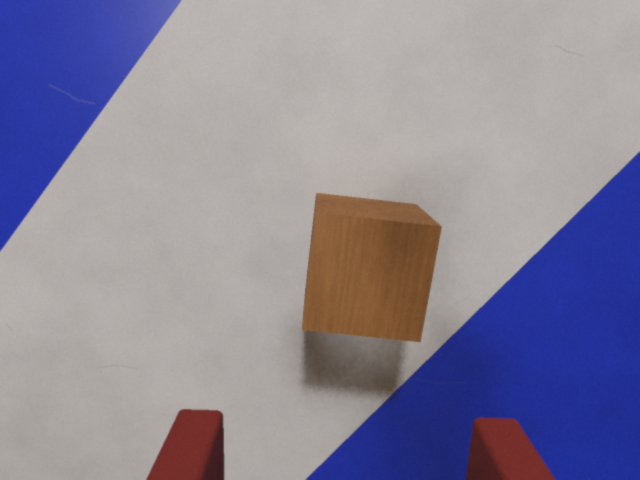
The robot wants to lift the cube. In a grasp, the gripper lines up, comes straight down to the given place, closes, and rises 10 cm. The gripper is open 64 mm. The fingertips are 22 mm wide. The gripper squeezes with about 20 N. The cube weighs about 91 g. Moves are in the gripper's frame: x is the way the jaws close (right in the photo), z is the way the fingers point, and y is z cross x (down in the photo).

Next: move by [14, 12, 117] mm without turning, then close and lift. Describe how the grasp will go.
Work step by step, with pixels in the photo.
Open fingertips: [297, 311] and [421, 315]
Their height above the table: 21 mm
Way in: clear.
The fingers overlap it by 32 mm from their tips.
Width at the pads: 53 mm
Once gripped, the pads press on it head-on.
Weight: about 91 g
Center of mass: [364, 261], 25 mm horizontally from the middle of where it's gripped
The pads can hold that.
Answer: It's held firmly, and lifts cleanly.

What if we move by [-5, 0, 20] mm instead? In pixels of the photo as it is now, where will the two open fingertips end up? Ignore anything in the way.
[221, 399] and [430, 405]
